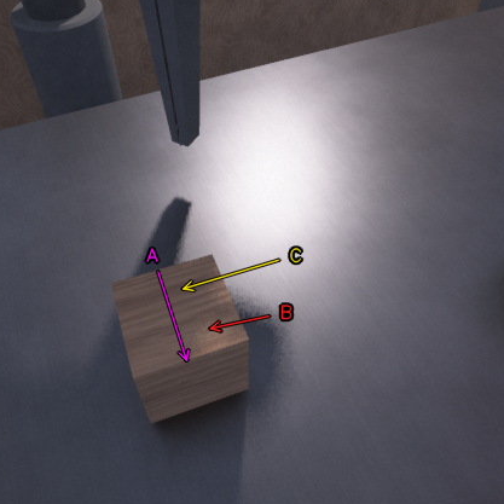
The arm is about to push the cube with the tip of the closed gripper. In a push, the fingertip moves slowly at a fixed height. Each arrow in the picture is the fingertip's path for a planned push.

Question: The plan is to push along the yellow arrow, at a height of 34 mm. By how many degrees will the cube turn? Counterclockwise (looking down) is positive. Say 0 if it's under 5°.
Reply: 32
